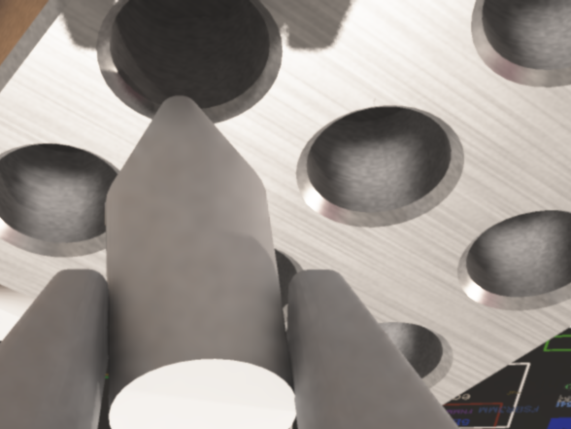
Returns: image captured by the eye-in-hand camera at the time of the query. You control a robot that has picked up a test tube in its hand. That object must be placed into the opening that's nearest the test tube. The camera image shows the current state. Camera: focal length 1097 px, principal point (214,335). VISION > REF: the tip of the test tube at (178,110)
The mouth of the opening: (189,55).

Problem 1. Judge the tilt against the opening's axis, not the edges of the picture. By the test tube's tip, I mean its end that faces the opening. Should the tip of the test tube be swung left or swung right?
It should be swung right.

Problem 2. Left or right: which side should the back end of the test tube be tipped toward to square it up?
Left

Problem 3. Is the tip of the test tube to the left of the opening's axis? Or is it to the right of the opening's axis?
left

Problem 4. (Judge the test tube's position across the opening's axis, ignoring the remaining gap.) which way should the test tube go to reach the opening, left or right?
right

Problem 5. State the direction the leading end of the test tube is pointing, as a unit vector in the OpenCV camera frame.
[-0.07, -0.79, 0.61]

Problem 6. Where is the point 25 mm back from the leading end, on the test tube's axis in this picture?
(188,231)

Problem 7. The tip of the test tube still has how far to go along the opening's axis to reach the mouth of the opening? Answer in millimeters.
1.3 mm

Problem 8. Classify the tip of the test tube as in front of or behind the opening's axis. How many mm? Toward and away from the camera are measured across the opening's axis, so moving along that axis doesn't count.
9.3 mm behind

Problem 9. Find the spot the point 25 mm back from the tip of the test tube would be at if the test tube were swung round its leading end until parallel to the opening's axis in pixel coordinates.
(175,232)

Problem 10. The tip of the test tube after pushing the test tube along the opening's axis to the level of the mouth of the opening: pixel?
(178,104)
